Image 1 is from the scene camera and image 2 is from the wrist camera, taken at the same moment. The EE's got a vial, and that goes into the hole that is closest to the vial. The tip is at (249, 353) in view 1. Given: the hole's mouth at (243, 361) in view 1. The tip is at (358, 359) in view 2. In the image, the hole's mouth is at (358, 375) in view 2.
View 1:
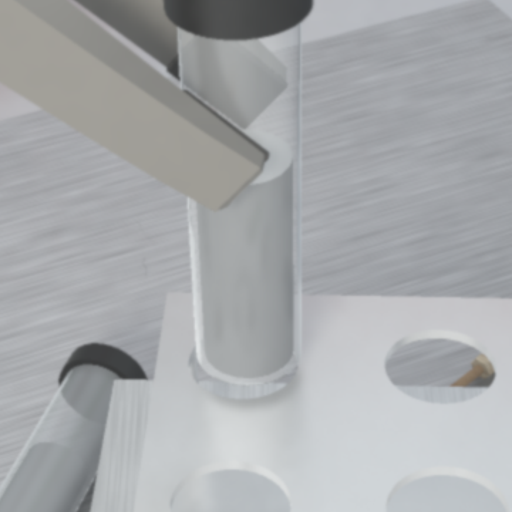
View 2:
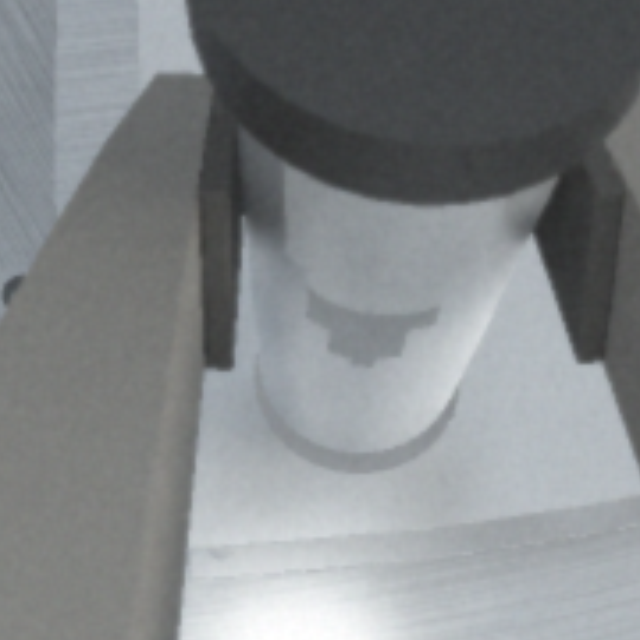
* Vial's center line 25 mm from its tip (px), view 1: (246, 280)

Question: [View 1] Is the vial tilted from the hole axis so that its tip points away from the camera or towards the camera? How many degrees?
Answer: 0 deg
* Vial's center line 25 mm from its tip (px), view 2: (367, 310)
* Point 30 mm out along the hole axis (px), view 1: (240, 274)
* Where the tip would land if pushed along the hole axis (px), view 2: (357, 364)
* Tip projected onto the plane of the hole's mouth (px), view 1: (249, 362)
